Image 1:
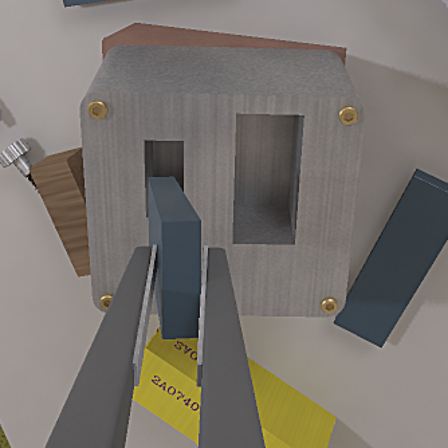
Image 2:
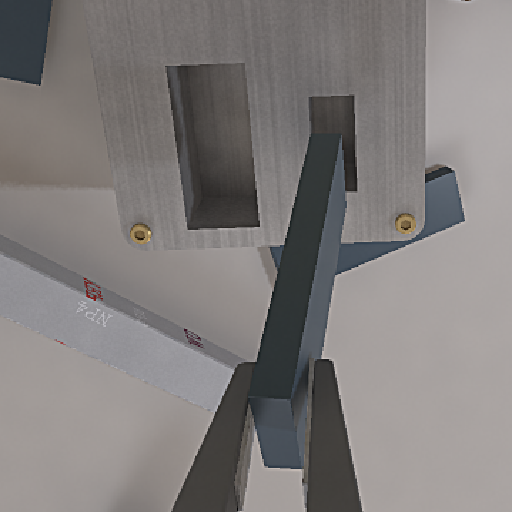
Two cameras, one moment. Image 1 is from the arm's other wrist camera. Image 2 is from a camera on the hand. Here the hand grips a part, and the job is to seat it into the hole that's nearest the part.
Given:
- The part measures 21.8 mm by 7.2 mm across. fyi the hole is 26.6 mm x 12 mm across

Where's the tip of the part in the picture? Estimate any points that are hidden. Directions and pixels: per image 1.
(161, 215)
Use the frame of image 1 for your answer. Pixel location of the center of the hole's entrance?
(164, 180)
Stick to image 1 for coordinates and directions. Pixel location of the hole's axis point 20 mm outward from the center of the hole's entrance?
(158, 210)
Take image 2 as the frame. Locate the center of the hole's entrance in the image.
(333, 145)
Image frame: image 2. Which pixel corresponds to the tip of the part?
(329, 170)
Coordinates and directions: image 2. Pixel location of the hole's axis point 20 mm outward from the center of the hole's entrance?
(333, 167)
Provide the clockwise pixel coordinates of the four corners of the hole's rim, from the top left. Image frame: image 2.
(308, 96), (354, 95), (357, 191), (313, 193)
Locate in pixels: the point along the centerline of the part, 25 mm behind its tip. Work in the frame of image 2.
(315, 239)
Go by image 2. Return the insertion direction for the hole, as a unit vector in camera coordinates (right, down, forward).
[-0.02, -0.43, 0.90]
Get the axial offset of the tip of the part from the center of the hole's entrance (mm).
22.5 mm
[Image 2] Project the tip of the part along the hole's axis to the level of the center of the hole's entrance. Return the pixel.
(330, 145)
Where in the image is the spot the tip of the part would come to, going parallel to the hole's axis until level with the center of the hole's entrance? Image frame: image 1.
(167, 180)
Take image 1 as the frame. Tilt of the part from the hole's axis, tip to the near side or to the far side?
Far side
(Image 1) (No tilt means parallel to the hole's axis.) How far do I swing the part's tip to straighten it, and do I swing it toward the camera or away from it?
21°, toward the camera
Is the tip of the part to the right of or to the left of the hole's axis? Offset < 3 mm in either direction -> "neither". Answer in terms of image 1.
neither
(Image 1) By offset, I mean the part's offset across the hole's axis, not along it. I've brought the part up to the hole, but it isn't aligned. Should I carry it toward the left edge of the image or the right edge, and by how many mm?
The left edge, 0.9 mm
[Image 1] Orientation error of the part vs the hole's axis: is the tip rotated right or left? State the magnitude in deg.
Left, 4°
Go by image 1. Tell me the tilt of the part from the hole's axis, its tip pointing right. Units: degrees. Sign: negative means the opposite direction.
-4
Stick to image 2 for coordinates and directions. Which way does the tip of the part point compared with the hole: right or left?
Right
